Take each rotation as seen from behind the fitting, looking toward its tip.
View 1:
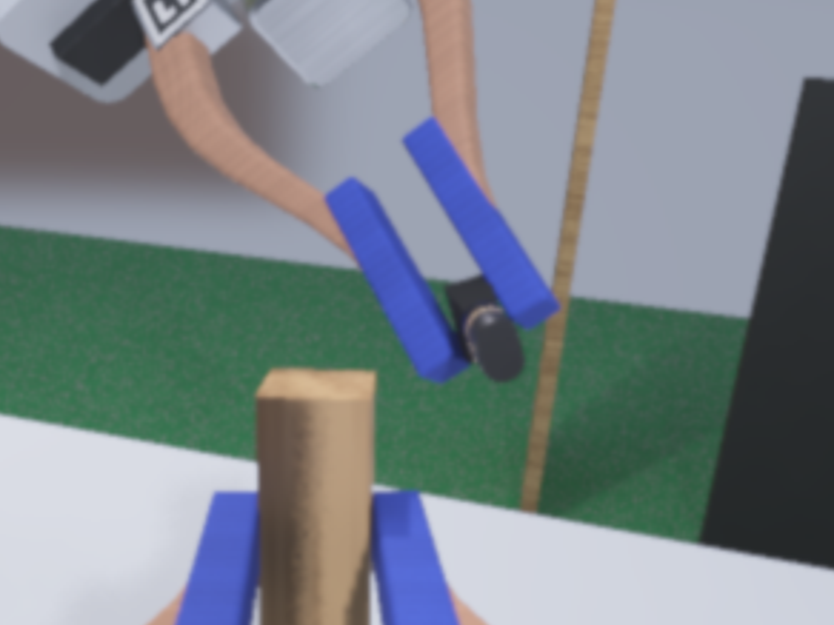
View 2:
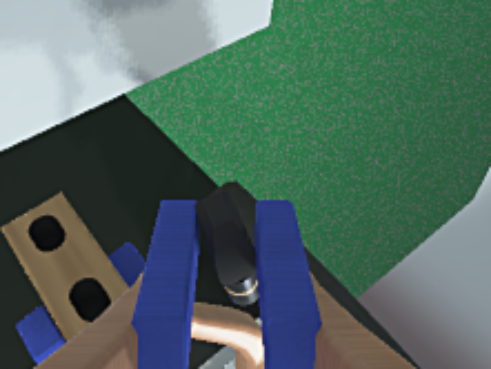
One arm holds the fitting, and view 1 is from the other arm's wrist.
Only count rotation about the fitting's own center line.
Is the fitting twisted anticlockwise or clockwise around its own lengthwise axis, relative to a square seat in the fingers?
Anticlockwise

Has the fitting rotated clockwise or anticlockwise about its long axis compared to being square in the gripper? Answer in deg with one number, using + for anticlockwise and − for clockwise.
20
